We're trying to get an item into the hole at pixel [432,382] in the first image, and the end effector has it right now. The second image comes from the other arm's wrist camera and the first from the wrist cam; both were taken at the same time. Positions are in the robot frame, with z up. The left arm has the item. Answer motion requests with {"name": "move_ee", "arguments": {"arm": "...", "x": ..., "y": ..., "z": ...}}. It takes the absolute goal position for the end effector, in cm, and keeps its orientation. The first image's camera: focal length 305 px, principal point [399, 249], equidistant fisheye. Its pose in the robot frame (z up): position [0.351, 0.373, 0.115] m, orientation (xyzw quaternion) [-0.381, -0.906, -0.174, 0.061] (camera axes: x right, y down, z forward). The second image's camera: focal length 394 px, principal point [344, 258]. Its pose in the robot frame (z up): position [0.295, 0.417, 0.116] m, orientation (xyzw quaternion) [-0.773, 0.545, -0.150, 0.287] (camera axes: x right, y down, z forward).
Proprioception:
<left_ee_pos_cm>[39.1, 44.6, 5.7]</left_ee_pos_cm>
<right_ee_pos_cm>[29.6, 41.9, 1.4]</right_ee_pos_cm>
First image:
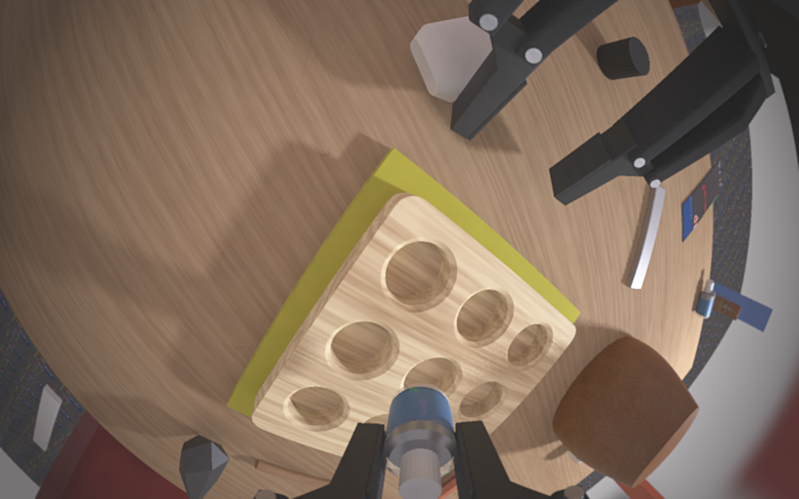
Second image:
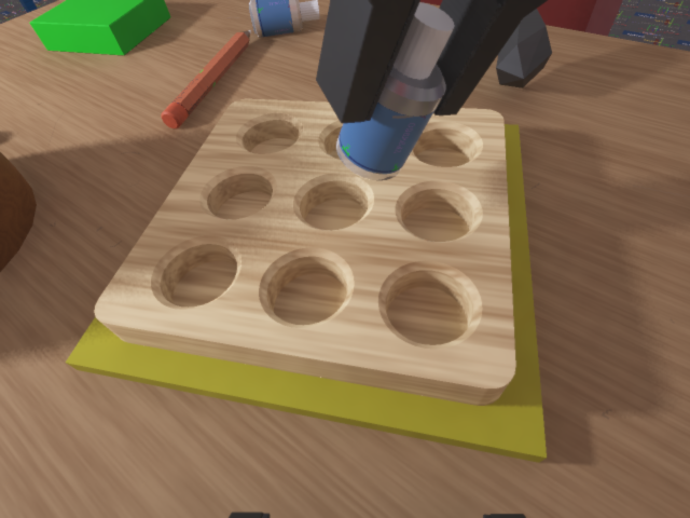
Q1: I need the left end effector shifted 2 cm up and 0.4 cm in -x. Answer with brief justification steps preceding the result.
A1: Now at [39.1, 44.6, 5.7]
Move by [-0.4, 0.0, 2.0]
x: 39.1 - 0.4 = 38.7
y: 44.6 + 0.0 = 44.6
z: 5.7 + 2.0 = 7.7
Final answer: {"name": "move_ee", "arguments": {"arm": "left", "x": 38.7, "y": 44.6, "z": 7.7}}
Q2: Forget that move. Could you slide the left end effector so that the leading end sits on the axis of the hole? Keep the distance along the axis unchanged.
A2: {"name": "move_ee", "arguments": {"arm": "left", "x": 38.7, "y": 45.8, "z": 5.7}}
